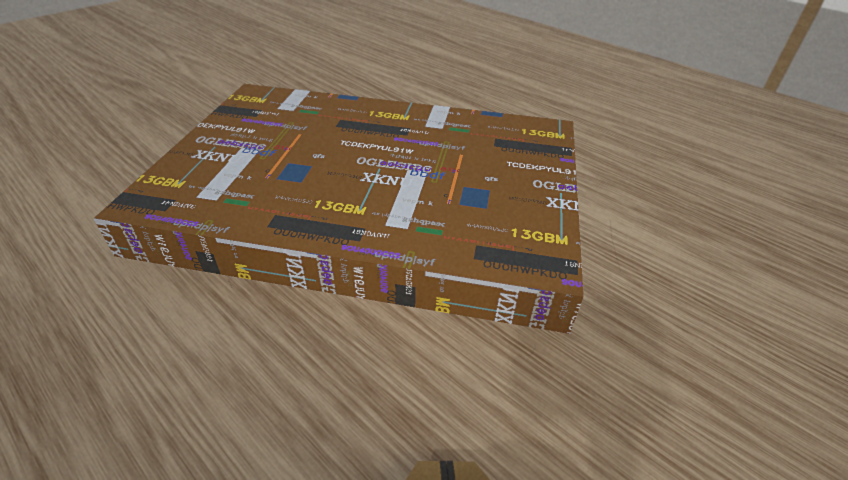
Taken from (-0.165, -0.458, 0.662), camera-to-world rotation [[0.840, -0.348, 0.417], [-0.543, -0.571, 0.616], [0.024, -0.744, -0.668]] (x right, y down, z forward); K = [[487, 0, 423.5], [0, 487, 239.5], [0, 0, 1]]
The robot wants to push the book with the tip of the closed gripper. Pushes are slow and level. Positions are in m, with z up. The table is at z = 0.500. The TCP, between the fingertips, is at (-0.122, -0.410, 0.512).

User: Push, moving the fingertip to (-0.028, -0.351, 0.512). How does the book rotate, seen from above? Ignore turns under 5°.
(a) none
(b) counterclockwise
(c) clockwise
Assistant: b
